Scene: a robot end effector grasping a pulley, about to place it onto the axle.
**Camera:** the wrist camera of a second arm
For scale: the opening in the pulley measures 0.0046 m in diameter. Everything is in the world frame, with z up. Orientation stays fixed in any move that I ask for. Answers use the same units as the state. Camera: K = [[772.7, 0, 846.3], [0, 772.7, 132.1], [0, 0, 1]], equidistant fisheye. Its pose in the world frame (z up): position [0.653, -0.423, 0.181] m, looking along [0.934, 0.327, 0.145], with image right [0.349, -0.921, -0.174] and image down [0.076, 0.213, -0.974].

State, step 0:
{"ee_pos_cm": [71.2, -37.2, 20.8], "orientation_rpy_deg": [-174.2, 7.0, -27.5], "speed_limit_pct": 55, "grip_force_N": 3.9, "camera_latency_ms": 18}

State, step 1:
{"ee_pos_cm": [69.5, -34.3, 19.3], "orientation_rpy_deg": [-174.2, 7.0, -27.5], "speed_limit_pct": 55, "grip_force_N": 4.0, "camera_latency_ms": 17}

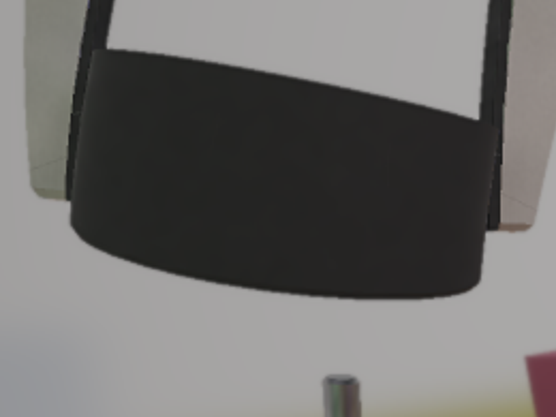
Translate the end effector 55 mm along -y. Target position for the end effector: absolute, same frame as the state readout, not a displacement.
[69.5, -39.8, 19.3]
